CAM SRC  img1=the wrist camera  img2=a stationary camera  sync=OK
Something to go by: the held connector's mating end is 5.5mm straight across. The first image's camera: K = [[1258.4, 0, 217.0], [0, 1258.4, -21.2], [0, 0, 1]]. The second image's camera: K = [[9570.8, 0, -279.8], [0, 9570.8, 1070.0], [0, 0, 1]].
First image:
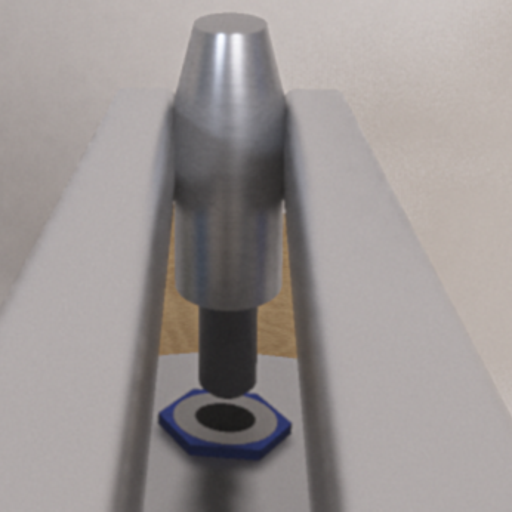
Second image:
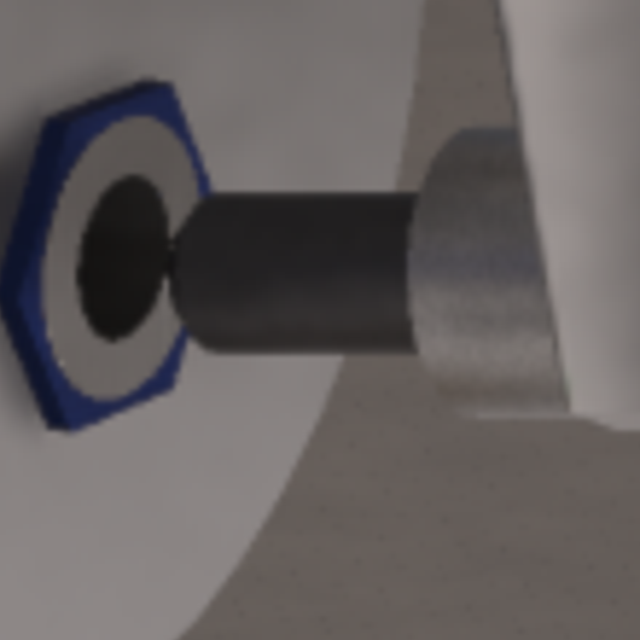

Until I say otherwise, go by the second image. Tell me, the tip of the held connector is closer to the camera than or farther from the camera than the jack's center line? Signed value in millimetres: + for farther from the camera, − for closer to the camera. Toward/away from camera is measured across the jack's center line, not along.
0.1
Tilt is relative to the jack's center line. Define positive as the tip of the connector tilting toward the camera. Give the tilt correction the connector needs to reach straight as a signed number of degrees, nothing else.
-2
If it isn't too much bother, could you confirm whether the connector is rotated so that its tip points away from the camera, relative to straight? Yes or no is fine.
No
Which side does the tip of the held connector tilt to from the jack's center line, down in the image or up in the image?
Down
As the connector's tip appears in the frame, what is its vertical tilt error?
Tip tilted down
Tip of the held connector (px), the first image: (227,387)
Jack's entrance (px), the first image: (225,417)
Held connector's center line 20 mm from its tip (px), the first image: (229,193)
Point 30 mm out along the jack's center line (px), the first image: (251,109)
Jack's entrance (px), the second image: (122,258)
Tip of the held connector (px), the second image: (195,273)
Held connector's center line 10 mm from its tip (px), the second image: (451,271)
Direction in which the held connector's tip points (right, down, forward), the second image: [-0.84, -0.04, 0.54]
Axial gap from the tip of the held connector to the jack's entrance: 3.0 mm
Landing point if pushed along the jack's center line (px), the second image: (122,261)
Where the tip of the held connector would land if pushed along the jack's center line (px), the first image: (225,417)
